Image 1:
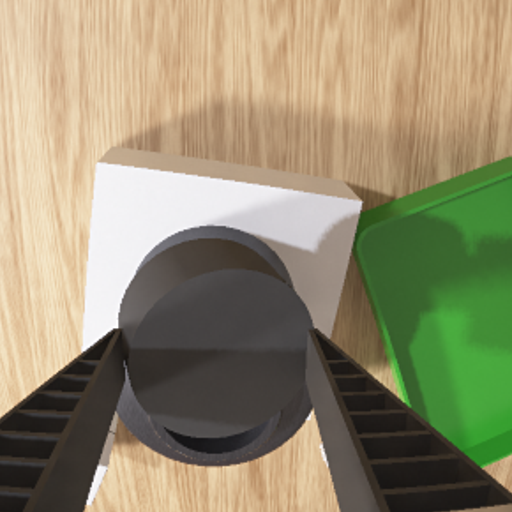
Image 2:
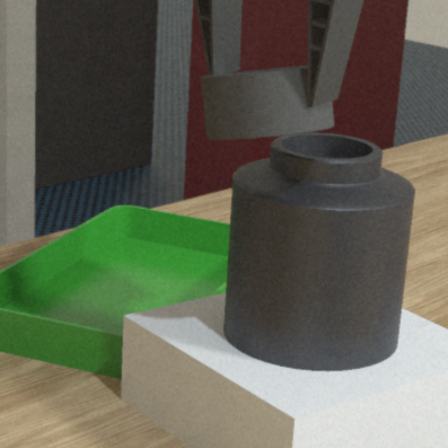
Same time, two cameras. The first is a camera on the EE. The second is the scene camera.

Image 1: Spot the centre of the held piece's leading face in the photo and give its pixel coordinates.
[203, 319]
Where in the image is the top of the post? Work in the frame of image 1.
[215, 409]
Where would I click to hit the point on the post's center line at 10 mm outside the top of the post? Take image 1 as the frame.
[215, 425]
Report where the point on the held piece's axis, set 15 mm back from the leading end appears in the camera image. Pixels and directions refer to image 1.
[215, 341]
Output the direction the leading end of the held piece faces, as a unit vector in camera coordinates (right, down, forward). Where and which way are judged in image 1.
[-0.32, -0.36, 0.88]
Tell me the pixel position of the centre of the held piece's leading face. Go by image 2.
[270, 132]
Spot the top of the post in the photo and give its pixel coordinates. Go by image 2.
[327, 146]
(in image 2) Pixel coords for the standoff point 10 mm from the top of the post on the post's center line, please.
[329, 124]
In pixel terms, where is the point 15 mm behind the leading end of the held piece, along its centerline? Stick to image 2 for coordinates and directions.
[267, 96]
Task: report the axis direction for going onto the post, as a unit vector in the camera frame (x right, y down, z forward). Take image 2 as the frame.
[-0.07, 0.94, 0.35]
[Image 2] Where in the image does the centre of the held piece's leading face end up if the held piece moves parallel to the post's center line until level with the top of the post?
[268, 162]
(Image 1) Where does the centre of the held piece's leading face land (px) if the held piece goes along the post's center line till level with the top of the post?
[203, 302]
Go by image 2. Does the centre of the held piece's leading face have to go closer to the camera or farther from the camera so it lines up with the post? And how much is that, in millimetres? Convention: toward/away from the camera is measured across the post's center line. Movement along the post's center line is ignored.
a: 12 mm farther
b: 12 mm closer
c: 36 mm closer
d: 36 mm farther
d
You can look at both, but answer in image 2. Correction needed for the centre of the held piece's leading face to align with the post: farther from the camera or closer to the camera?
Farther
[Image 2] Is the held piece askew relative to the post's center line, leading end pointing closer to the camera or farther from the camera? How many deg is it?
10° closer
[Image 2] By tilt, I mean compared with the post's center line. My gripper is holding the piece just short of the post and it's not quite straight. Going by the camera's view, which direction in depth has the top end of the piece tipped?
Away from the camera
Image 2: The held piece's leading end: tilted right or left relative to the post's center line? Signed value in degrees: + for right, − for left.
+10
